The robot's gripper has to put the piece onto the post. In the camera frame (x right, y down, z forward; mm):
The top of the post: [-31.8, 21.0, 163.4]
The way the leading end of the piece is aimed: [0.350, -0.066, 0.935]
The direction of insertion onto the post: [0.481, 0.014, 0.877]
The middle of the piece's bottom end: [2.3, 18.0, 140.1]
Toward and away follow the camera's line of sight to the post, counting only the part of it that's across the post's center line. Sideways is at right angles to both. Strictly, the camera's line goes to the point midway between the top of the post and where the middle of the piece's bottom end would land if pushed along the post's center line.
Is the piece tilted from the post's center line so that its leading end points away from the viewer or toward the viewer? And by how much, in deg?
7° away
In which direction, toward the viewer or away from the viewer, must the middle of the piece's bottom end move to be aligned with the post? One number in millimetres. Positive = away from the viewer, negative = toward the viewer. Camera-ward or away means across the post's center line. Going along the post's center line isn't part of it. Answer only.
+40.8
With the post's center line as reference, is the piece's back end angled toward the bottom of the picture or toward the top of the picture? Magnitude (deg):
6° down
